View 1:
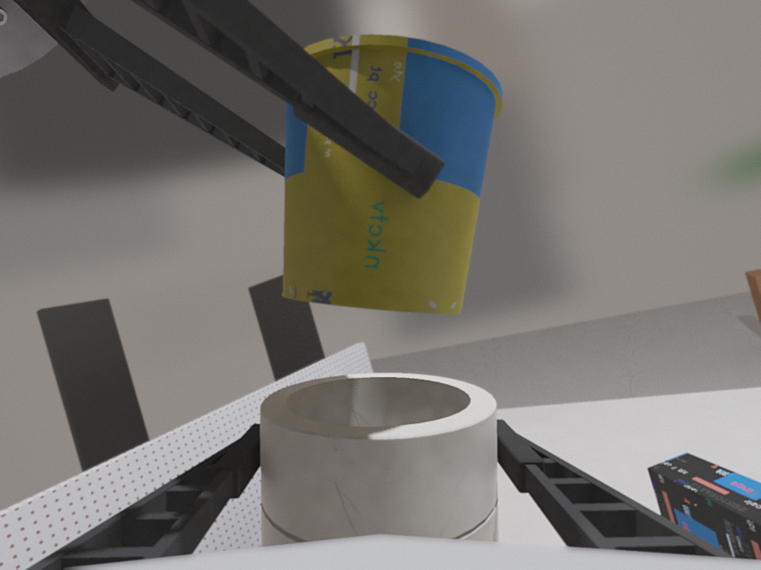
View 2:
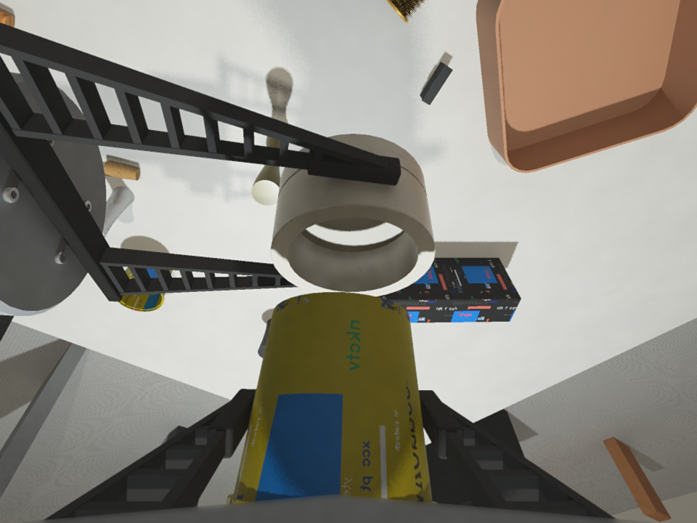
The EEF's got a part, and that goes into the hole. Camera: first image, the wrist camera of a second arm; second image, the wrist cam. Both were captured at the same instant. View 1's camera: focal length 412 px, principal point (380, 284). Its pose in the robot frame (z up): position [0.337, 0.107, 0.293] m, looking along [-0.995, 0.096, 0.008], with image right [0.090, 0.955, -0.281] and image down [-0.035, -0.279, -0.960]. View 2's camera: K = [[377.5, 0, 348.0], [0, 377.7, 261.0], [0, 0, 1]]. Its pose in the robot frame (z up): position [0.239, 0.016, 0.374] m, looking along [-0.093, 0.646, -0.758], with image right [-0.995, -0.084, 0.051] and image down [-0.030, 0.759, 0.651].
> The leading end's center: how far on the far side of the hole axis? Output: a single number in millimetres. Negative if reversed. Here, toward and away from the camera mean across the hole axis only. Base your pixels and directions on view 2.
-2.0

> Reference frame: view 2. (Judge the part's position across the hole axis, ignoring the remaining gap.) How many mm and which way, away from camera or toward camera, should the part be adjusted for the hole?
2.0 mm away from the camera.

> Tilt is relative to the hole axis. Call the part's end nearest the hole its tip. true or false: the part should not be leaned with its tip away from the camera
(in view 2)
false

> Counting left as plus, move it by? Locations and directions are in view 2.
-4.2 mm

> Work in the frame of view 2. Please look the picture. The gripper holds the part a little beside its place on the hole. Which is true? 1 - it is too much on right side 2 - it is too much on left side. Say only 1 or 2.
2

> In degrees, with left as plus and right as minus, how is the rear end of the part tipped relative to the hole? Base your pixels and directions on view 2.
+2°
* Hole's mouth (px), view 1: (378, 396)
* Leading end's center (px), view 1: (372, 303)
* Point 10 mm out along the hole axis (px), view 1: (377, 359)
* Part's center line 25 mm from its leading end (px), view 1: (381, 208)
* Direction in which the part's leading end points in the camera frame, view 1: [-0.09, 1.00, 0.01]
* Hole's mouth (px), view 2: (352, 260)
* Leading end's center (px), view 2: (341, 319)
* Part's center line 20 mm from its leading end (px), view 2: (338, 379)
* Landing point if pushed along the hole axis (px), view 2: (341, 257)
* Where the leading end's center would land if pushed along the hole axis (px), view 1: (373, 400)
